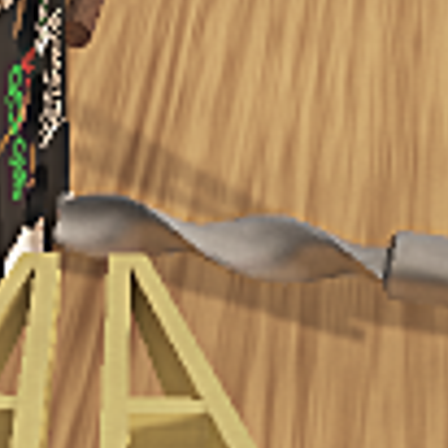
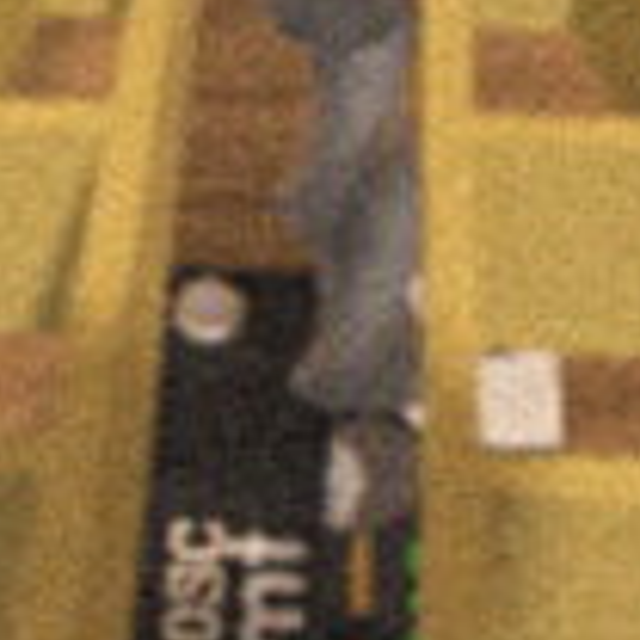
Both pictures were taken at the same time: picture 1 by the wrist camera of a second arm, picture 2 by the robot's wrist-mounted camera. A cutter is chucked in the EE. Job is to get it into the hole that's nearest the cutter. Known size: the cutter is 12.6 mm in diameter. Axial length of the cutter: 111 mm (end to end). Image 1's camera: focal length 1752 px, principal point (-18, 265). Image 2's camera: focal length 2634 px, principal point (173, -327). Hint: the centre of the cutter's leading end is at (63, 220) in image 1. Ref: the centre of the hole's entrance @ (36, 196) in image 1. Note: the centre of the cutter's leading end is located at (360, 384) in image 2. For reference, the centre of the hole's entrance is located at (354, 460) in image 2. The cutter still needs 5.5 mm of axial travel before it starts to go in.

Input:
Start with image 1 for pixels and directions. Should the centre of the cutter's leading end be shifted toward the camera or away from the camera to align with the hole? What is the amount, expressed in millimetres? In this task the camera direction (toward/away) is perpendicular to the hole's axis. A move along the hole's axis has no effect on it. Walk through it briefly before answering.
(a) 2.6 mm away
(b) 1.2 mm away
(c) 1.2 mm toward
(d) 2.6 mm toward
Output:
Image 1: leading end at (63, 220), hole at (36, 196)
Image 2: leading end at (360, 384), hole at (354, 460)
Let g be the gap along the axis, d the offset away from image 1's camera, and s the offset downward in image 1
s ≈ 3.5 mm
In image 1 it looks 6.0 mm out along the axis: 0.96 g + 0.27 d = 6.0
In image 2 it looks 0.5 mm across the axis (right is positive): -0.73 d + 0.69 s = 0.5
Solving: g = 5.5 mm, d = 2.6 mm
=> d

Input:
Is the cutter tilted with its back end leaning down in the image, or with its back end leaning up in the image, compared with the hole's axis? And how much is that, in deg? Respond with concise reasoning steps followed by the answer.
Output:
Leading end at (63, 220)
50 mm back along its center line: (326, 255)
If it were straight, that would be at (324, 272)
The difference has a component of 17.0 px up in the image
At about 5.51 px/mm, that's 17.0 / 5.51 = 3.1 mm
Its back end leans asin(3.1 / 50) = 4° that way, so its leading end points down in the image
=> up, 4 degrees

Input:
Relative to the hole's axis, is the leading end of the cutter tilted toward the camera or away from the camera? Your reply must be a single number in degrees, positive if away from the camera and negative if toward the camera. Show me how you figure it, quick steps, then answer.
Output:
If it were straight, the cutter would be seen about 75° from end-on
It's seen about 74° from end-on
Its back end leans 75 - 74 = 1° toward the camera, so its leading end points away from the camera
=> +1
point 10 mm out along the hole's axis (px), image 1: (86, 206)
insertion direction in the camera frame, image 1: [-0.93, -0.20, 0.30]
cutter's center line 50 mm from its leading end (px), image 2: (343, 72)
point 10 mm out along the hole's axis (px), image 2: (354, 402)
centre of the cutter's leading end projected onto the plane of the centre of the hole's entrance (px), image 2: (360, 416)
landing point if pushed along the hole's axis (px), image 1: (36, 214)

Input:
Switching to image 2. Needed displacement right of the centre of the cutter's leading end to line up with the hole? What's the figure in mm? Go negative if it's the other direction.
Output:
-0.5
